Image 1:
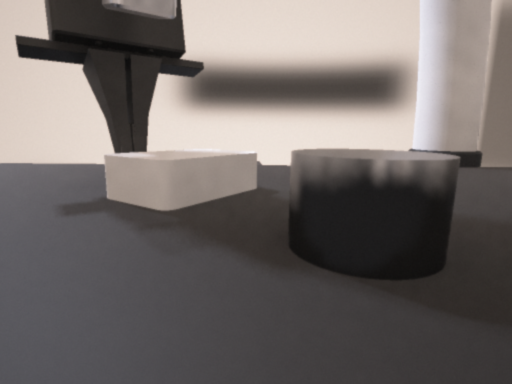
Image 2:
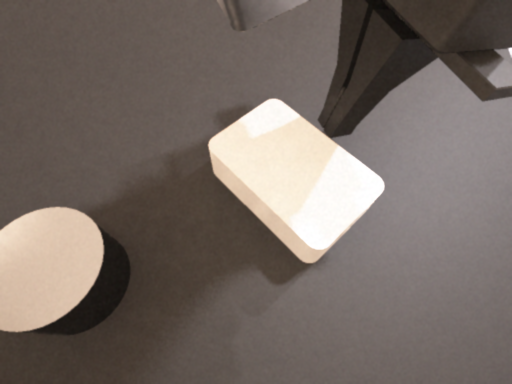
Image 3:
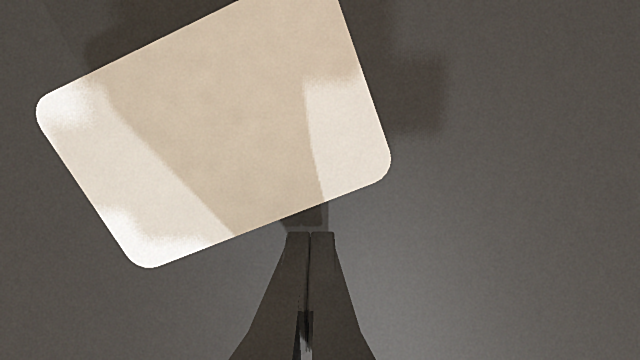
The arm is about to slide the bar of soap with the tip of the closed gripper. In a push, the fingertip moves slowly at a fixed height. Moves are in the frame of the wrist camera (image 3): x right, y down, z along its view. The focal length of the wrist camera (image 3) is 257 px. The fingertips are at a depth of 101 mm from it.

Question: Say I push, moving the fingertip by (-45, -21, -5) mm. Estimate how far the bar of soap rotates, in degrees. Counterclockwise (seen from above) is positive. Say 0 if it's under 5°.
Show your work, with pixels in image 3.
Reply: The push goes from (311, 250) to (188, 197).
In image 3, it goes mostly left.
The center of mass is at (232, 136).
The push's line passes below the center of mass.
Pushing left, below the center of mass, turns it clockwise.
Answer: -27

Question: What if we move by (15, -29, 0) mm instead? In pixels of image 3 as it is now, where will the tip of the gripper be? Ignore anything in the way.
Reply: (350, 177)
